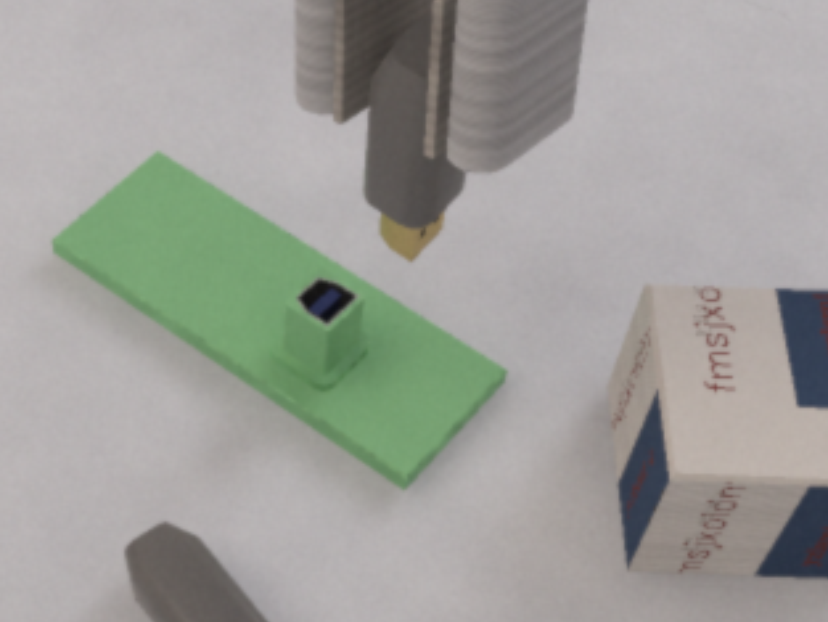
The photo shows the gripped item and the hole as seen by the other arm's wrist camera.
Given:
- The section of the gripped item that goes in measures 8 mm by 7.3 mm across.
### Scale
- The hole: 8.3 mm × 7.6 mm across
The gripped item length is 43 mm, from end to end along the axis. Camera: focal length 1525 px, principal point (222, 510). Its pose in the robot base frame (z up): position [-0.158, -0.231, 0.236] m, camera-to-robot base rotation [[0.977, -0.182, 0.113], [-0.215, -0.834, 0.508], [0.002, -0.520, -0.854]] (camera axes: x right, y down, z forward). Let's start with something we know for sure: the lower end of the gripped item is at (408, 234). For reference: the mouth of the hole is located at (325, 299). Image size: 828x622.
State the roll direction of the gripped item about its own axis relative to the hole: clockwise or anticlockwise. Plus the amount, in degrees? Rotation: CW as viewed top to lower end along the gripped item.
0°
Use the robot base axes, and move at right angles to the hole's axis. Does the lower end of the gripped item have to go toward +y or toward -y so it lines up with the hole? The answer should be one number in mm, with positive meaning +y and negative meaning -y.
12
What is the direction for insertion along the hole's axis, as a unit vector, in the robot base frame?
[0.00, 0.00, -1.00]
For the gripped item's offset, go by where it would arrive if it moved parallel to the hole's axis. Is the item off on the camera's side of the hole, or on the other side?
the camera's side
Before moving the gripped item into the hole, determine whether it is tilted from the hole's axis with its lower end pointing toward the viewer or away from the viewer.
away
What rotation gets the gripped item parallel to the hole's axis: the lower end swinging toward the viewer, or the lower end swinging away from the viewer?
toward
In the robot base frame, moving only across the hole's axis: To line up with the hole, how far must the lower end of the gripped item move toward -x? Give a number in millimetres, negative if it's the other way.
9
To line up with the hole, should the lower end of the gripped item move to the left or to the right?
left
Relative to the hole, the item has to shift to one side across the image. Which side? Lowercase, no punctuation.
left
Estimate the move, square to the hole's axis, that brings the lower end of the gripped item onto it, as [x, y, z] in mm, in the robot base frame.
[-8.8, 11.6, 0.0]
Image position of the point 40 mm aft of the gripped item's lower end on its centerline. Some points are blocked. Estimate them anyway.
(429, 60)
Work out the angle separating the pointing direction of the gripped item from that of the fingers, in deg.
22°
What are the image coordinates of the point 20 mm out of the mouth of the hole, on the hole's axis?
(332, 221)
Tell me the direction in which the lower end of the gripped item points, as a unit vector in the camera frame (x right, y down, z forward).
[0.04, 0.42, 0.91]
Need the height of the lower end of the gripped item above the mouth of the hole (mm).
27 mm
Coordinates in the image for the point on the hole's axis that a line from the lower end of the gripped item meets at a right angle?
(335, 190)
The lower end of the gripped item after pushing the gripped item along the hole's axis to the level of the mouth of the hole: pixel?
(391, 342)
